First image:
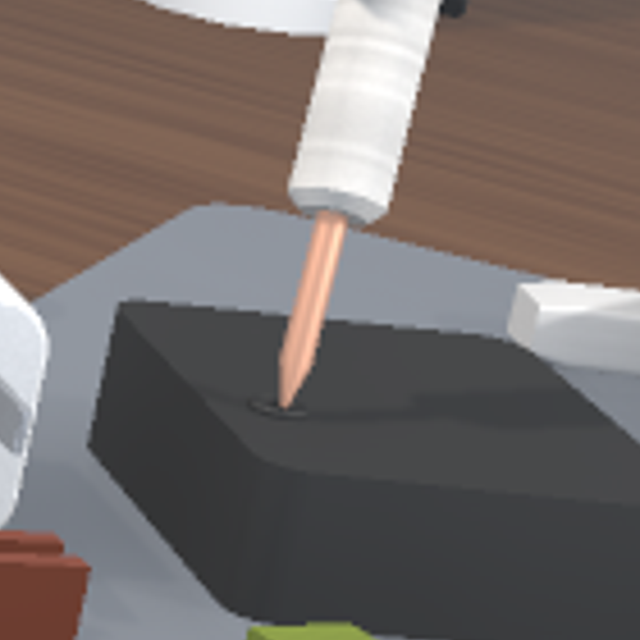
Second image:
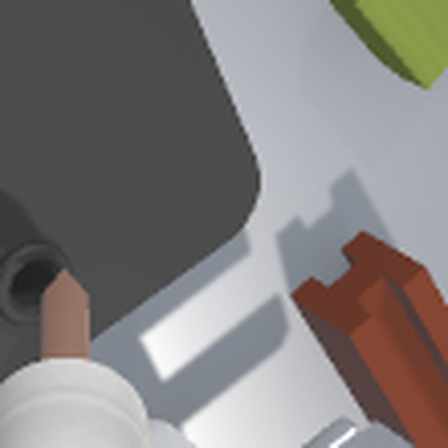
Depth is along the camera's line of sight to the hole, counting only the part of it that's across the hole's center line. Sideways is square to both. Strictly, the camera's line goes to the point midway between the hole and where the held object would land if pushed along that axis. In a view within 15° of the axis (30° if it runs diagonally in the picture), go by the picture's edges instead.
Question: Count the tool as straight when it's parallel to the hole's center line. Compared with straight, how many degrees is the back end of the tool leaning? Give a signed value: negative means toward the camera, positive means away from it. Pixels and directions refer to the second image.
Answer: -20°

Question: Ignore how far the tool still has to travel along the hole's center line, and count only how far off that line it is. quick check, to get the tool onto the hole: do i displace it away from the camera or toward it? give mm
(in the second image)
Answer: toward the camera, 1.3 mm

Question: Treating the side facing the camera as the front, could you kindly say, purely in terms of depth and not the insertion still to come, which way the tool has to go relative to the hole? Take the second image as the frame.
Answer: Toward the front

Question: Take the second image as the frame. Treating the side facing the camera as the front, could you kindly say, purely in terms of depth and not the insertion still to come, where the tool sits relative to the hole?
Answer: Behind it

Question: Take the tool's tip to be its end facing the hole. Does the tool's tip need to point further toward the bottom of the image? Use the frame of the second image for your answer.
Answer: Yes

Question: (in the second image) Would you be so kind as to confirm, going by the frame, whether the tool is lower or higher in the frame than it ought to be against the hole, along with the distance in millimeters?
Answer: Higher, 2.7 mm
